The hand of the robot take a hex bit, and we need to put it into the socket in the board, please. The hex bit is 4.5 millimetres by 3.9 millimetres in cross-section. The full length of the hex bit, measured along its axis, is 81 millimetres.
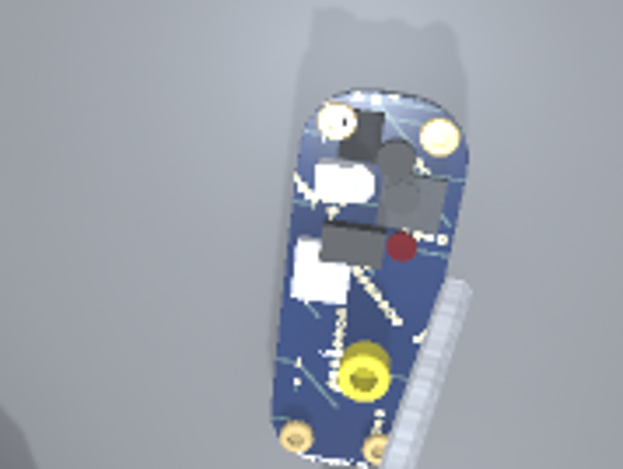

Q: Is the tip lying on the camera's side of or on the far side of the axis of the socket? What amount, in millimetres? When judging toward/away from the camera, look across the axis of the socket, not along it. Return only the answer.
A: Camera's side, 23.7 mm
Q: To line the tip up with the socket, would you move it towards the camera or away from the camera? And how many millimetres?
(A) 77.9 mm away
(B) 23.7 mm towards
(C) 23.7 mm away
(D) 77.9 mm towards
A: C
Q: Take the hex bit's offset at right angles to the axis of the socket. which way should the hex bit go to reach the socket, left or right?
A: left
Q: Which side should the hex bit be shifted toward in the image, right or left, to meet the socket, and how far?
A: Left, 14.4 mm
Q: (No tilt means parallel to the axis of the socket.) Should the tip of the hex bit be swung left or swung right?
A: It should be swung left.
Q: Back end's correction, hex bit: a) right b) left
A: a
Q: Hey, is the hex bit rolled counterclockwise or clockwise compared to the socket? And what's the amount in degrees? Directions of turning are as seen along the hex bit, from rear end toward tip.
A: Hard to tell from this view: probably between 10° clockwise and 26° counterclockwise. A closer look or another angle would help.
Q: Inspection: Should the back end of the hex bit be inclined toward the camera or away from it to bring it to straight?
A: The back end should be inclined 30° toward the camera.
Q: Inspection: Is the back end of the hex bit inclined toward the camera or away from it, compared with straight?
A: The back end is inclined 30° away from the camera.
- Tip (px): (457,287)
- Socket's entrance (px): (363,379)
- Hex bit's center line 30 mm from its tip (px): (398,462)
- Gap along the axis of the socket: 15.9 mm
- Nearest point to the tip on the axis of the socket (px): (358,424)
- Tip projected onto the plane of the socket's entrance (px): (452,253)
